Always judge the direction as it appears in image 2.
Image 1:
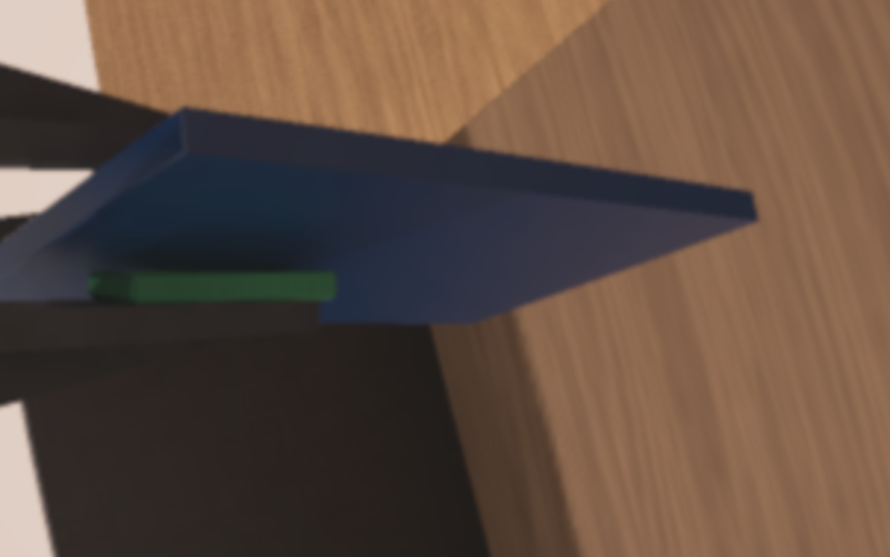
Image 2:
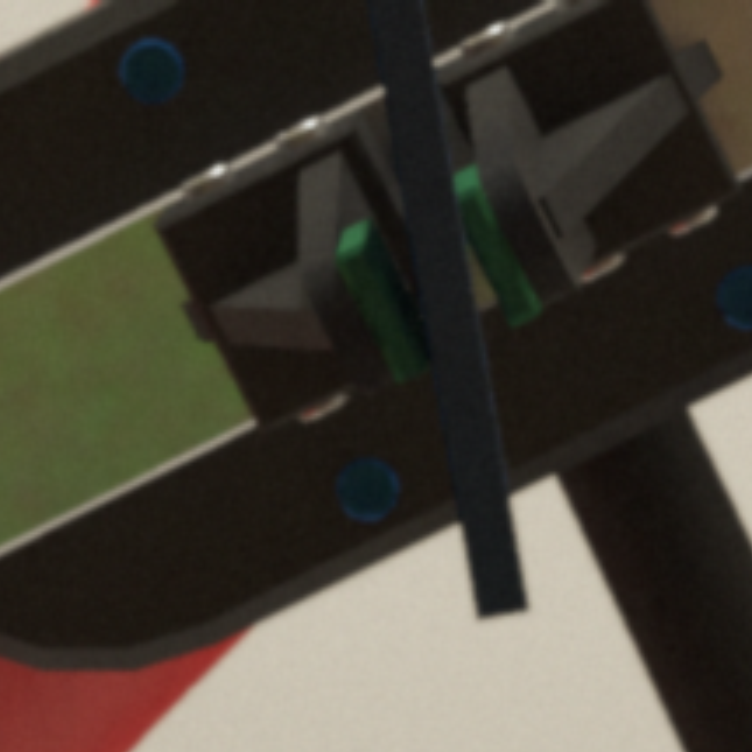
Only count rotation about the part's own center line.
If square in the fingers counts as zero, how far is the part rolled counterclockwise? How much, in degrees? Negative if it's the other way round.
-17
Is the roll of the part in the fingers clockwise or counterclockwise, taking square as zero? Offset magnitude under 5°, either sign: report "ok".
clockwise
